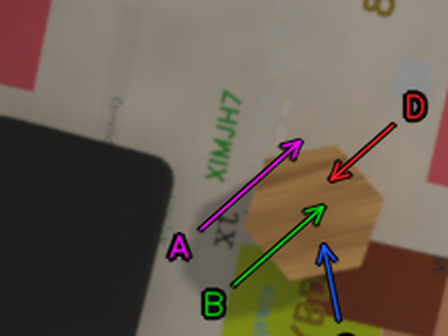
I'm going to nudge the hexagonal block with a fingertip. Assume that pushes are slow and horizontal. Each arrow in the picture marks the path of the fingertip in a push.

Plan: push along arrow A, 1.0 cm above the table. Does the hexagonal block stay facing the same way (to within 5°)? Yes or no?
No
